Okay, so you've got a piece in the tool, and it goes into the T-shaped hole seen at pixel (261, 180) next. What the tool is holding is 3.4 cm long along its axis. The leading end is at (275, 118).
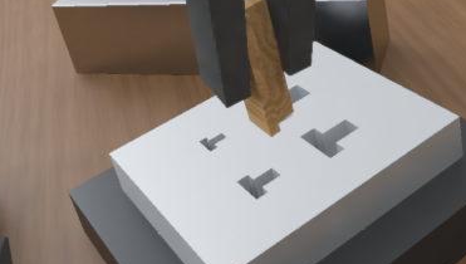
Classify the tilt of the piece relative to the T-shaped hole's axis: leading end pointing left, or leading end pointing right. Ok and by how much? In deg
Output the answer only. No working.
2 degrees right
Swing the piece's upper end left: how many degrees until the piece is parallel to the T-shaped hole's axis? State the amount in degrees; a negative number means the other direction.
-2
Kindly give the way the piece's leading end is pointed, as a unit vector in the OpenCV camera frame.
[0.20, 0.85, 0.49]
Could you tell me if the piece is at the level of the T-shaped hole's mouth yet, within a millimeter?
no
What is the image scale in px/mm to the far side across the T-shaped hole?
2.4
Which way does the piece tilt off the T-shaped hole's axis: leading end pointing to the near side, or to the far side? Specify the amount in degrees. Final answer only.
4 degrees to the far side
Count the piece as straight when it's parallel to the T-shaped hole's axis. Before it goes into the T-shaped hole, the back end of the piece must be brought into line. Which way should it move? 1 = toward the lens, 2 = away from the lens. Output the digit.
2
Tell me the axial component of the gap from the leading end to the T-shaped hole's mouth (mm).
28
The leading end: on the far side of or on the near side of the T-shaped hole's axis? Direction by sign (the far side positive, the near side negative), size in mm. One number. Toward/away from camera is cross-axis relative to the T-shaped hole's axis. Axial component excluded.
-12
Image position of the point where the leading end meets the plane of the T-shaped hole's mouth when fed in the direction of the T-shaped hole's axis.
(295, 204)
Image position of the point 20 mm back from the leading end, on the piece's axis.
(257, 54)
